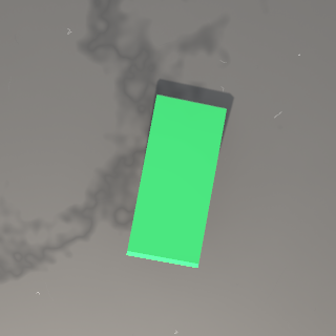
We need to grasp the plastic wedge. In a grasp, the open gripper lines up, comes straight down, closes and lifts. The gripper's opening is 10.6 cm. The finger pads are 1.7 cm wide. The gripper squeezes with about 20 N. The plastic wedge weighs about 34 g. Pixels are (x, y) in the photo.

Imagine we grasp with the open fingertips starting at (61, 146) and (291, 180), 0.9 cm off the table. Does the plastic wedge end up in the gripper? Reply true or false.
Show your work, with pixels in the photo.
Way in: clear.
The fingers overlap it by 1.0 cm from their tips.
Width at the pads: 3.2 cm
Once gripped, the pads press on it head-on.
Weight: about 34 g
Center of mass: (173, 196), 1.4 cm horizontally from the middle of where it's gripped
The pads can hold that.
Answer: true
